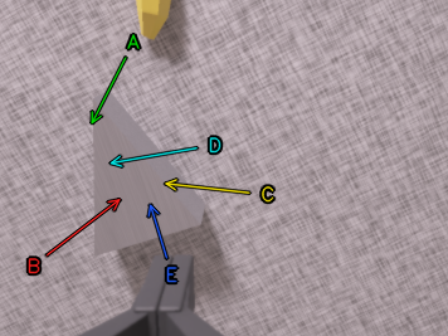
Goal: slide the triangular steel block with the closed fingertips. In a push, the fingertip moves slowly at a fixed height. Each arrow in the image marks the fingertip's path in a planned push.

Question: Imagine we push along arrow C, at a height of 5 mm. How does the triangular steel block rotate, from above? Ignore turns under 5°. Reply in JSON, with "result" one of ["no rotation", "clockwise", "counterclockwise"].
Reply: {"result": "clockwise"}
